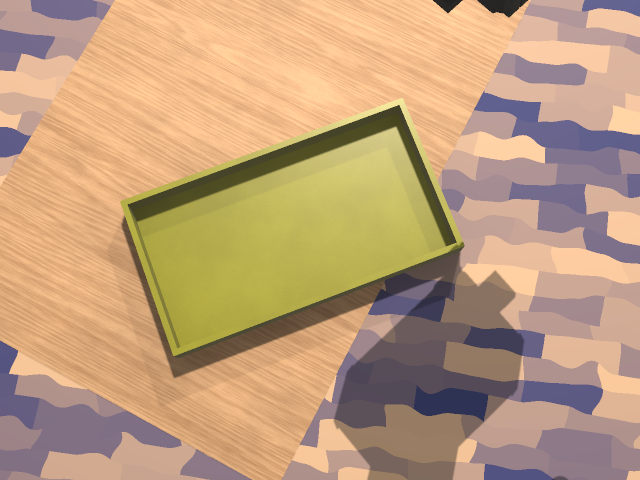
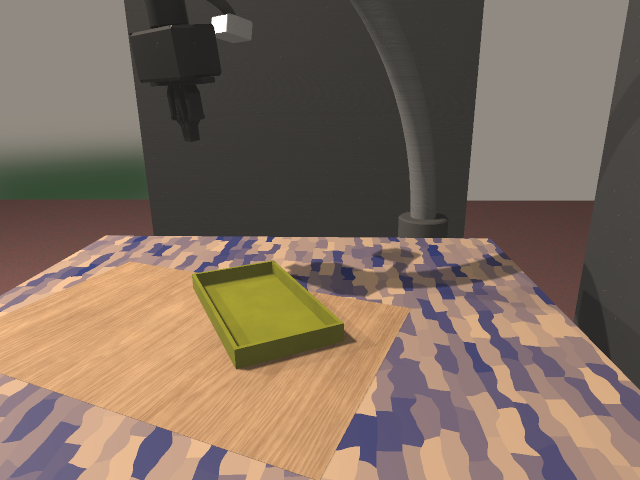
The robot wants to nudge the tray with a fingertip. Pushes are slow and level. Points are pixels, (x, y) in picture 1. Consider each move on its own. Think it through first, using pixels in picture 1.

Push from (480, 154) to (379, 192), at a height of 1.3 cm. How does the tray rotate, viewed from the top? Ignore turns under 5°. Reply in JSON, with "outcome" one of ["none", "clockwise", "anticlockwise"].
Center of mass: (292, 227)
The line of the push goes through the center of mass.
That leaves almost no lever to turn it.
Answer: {"outcome": "none"}

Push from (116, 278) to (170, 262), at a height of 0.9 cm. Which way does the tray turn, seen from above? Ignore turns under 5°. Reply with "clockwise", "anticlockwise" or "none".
Center of mass: (292, 227)
The line of the push goes through the center of mass.
That leaves almost no lever to turn it.
Answer: none

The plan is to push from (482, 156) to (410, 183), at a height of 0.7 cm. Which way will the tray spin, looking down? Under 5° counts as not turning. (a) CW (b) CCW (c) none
Center of mass: (292, 227)
The line of the push goes through the center of mass.
That leaves almost no lever to turn it.
Answer: c

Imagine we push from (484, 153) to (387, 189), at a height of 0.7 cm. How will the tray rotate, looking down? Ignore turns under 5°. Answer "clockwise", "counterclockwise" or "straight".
Center of mass: (292, 227)
Looking along the push, its line passes 0.1 cm right of the center of mass.
That leaves almost no lever to turn it.
Answer: straight
